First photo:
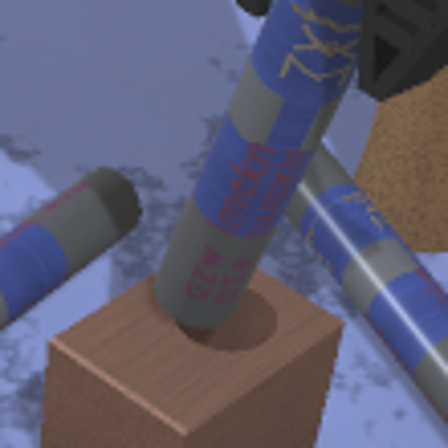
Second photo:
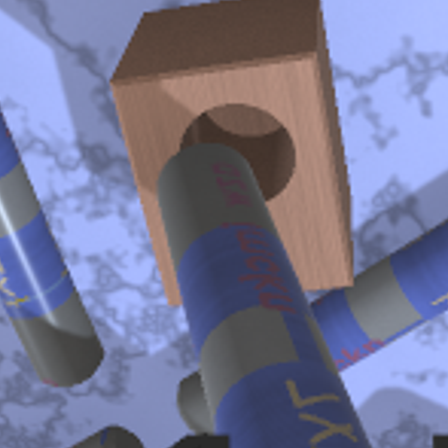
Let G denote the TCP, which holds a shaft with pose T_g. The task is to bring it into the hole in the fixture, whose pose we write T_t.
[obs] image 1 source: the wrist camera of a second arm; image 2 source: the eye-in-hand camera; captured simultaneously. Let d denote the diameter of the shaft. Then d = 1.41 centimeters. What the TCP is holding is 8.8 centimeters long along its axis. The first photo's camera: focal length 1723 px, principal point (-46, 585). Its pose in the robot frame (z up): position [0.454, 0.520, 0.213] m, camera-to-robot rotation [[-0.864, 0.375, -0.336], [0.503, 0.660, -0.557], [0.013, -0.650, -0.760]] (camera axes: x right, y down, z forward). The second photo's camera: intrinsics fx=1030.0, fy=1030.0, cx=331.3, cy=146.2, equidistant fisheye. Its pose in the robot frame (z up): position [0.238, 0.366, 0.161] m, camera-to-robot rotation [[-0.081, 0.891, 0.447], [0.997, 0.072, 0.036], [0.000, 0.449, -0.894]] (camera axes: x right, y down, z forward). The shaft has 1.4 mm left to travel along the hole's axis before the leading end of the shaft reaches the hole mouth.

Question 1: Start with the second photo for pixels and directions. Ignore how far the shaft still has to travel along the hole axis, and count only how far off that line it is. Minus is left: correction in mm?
4.1 mm
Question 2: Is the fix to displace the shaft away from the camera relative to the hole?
No
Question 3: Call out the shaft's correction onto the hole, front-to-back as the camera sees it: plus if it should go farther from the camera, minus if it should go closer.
-4.2 mm
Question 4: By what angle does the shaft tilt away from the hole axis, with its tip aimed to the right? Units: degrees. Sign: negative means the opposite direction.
-15
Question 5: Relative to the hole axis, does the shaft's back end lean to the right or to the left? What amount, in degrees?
15° right
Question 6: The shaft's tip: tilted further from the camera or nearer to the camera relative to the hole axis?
Further
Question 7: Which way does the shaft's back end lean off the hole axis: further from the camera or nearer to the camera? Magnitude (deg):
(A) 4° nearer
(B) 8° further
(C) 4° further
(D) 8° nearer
A
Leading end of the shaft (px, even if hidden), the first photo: (192, 300)
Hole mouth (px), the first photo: (225, 316)
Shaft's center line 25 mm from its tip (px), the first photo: (239, 197)
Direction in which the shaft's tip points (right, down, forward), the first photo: [-0.16, 0.47, 0.87]
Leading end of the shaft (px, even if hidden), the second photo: (203, 181)
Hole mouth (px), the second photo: (237, 157)
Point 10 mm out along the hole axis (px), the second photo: (231, 191)
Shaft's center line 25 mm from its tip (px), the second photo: (234, 274)
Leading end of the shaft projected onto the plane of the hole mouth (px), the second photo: (204, 176)
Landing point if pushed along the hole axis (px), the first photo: (191, 307)
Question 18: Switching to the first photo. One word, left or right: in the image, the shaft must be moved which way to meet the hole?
right
